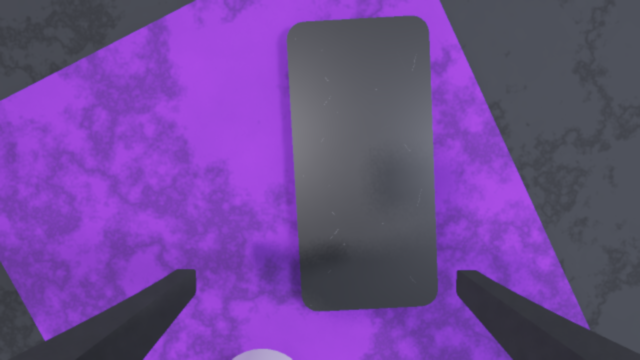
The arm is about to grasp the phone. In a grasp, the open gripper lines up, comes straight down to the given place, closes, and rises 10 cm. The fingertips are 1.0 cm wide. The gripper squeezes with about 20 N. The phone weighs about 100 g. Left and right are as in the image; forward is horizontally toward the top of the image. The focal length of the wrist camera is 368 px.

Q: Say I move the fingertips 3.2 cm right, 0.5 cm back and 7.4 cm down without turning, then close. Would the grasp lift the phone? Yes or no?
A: Yes
